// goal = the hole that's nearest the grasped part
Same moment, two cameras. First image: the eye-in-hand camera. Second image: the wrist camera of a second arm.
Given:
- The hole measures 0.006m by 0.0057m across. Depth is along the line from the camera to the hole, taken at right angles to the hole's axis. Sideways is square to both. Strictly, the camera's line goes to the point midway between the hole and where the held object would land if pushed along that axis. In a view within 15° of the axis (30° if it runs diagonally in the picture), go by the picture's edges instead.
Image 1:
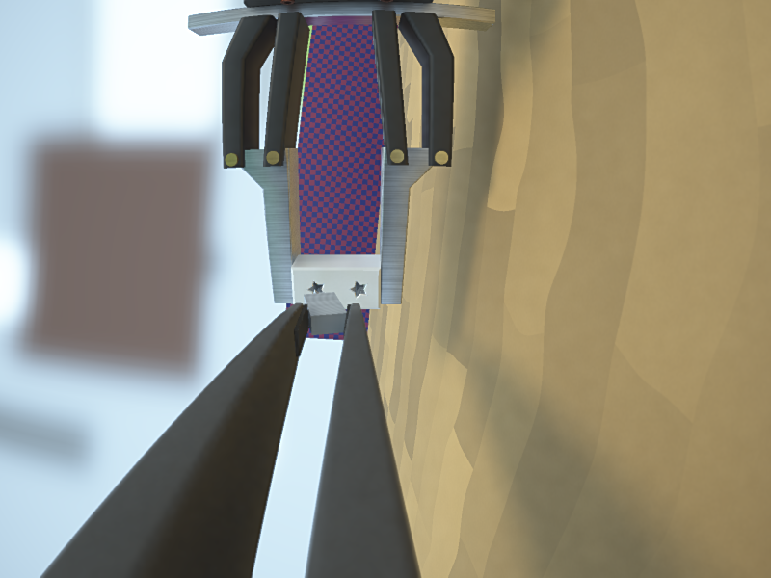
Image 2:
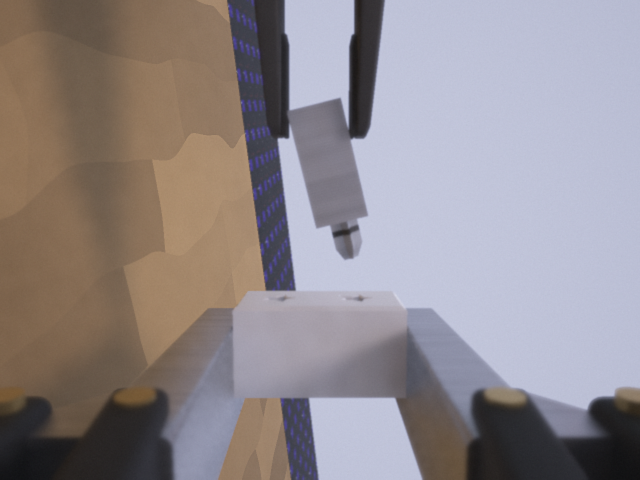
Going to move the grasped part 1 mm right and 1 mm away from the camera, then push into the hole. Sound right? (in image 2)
Not yet. Tilt the grasped part's tail end 14° right and 6° away from the camera, pivoting on its tip. Then make that move, and guide it straight in.
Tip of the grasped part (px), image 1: (316, 295)
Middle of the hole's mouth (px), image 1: (316, 289)
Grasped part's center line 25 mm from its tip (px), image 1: (327, 318)
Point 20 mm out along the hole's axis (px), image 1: (309, 311)
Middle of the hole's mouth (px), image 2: (354, 297)
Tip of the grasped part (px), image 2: (350, 257)
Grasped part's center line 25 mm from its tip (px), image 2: (319, 130)
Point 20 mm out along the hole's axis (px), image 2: (355, 196)
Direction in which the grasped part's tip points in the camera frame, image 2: [0.24, 0.95, 0.18]
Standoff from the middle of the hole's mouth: 8 mm
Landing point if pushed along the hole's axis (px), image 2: (350, 298)
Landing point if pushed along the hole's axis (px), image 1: (319, 286)
